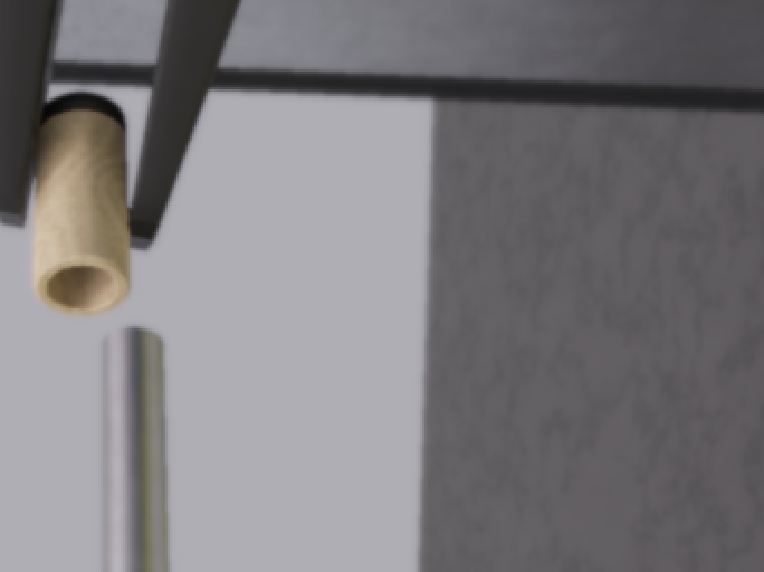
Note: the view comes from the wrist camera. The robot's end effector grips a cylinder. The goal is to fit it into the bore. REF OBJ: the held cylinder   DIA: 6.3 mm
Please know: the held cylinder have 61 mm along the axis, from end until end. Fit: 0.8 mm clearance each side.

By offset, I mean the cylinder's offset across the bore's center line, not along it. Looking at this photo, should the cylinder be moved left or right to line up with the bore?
It should be moved left.

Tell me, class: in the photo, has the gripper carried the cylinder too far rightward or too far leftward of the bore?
It has carried it too far rightward.

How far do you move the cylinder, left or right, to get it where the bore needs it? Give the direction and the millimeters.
5 mm left

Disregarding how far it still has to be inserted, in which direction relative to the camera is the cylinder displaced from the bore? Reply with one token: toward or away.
toward

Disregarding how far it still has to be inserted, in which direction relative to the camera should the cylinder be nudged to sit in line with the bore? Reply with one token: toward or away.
away
